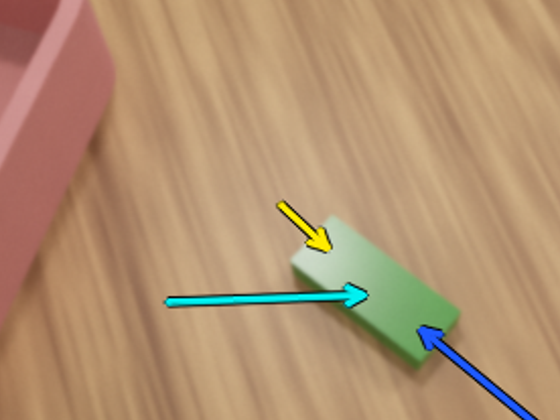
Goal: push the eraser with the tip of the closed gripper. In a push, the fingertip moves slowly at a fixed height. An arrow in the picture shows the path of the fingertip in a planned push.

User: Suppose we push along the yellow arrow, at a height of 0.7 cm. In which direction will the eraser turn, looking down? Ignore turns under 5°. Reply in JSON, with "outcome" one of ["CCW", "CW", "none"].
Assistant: {"outcome": "none"}
